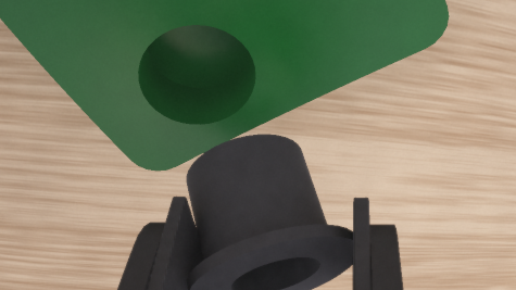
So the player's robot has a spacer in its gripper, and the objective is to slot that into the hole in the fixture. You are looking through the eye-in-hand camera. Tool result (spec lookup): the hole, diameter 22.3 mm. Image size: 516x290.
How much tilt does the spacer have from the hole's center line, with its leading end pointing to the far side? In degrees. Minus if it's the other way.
-16
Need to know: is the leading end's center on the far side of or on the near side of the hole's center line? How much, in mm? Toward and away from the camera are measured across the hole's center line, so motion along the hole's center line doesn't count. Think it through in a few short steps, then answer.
Leading end at (245, 170), hole at (196, 77)
Gap along the axis ≈ 13.1 mm
Pushed straight in, it lands at (242, 125)
Its miss has a component of 48.0 px to the far side
Scale that way ≈ 4.17 px/mm
Offset = 48.0 / 4.17 = 11.5 mm
=> 11.5 mm to the far side
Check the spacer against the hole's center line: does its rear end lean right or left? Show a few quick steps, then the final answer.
Leading end at (245, 170)
20 mm back along its center line: (273, 270)
If it were straight, that would be at (251, 257)
The difference has a component of 24.7 px right
At about 6.12 px/mm, that's 24.7 / 6.12 = 4.0 mm
Its rear end leans asin(4.0 / 20) = 12° that way, so its leading end points left
=> Right
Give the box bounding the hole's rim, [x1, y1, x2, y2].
[138, 25, 255, 124]
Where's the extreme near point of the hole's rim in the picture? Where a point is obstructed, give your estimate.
(196, 25)
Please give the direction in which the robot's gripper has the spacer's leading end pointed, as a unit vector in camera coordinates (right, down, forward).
[-0.32, -0.84, 0.44]
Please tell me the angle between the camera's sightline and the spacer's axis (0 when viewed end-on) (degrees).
60
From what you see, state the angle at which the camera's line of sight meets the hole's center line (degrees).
33
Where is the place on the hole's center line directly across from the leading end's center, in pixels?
(193, 120)
